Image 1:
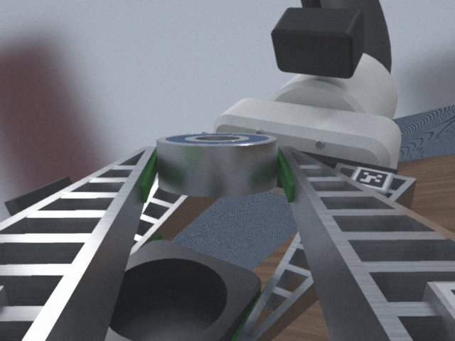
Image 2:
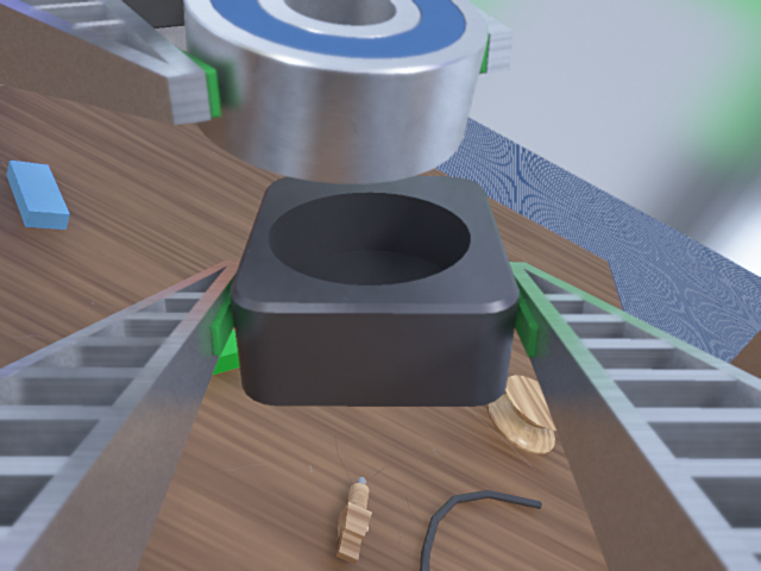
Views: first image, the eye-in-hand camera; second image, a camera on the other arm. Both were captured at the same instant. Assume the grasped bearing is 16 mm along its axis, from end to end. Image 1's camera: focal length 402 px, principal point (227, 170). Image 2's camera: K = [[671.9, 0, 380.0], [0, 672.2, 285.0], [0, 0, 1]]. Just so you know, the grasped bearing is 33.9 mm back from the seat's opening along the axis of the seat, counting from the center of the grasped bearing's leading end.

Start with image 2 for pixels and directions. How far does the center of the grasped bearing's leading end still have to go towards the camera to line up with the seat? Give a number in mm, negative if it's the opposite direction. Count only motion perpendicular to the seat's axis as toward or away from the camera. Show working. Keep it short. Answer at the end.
Image 2: leading end at (330, 106), seat at (369, 233)
Image 1: leading end at (217, 182), seat at (165, 295)
Let g be the gap along the axis, d the offset away from image 2's camera, and s the offset to the right in image 2
s ≈ -6.6 mm
In image 2 it looks 19.1 mm out along the axis: 0.89 g + 0.45 d + 0.01 s = 19.1
In image 1 it looks 35.5 mm out along the axis: 0.77 g - 0.49 d + 0.41 s = 35.5
Solving: g = 34.0 mm, d = -24.6 mm
=> -24.6
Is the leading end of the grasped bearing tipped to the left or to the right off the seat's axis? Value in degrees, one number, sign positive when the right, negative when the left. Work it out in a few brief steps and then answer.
Leading end at (330, 106)
10 mm back along its center line: (336, 42)
If it were straight, that would be at (328, 38)
The difference has a component of 8.2 px to the right
At about 6.98 px/mm, that's 8.2 / 6.98 = 1.2 mm
Its back end leans asin(1.2 / 10) = 7° that way, so its leading end points to the left
=> -7
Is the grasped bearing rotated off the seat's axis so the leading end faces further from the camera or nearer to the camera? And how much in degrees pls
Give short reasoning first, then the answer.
If it were straight, the grasped bearing would be seen about 73° from end-on
It's seen about 63° from end-on
Its back end leans 73 - 63 = 10° nearer to the camera, so its leading end points further from the camera
=> 10° further
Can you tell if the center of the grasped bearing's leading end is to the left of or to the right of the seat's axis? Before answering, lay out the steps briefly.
Leading end at (330, 106), seat at (369, 233)
Gap along the axis ≈ 33.9 mm
Pushed straight in, it lands at (336, 295)
Its miss has a component of 34.0 px to the left
Scale that way ≈ 5.15 px/mm
Offset = 34.0 / 5.15 = 6.6 mm
=> left
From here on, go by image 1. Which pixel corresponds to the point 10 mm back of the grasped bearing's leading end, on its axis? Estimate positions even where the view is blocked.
(217, 154)
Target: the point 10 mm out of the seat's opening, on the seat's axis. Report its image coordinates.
(163, 270)
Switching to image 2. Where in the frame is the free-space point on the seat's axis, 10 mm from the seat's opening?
(369, 188)
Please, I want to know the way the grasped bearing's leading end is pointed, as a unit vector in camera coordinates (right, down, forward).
[-0.13, 0.74, 0.66]
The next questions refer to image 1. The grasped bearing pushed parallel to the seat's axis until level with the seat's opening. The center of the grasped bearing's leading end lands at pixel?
(218, 263)
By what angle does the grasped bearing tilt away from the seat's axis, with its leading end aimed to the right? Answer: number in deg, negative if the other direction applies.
0
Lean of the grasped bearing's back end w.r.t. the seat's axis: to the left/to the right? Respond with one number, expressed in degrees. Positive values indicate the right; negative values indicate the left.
0
